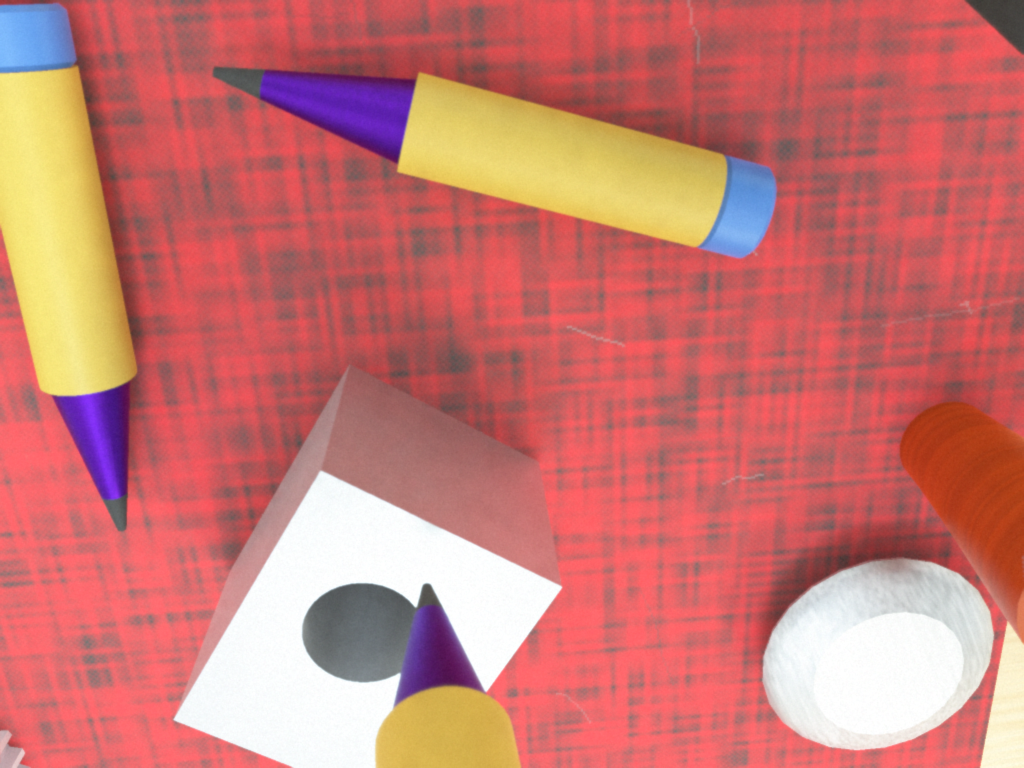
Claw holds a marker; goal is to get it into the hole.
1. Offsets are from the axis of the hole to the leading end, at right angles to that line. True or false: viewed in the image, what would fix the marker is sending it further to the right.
False
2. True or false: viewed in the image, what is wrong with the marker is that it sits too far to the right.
True
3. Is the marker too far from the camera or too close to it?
Too close to the camera, by 16 mm.
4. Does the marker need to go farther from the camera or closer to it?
Farther from the camera, by 16 mm.
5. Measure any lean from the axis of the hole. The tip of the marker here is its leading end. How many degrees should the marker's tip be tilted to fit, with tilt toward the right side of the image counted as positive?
5°
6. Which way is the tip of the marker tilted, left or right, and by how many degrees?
Left, 5 degrees
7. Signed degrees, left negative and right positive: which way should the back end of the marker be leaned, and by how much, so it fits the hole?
-5°
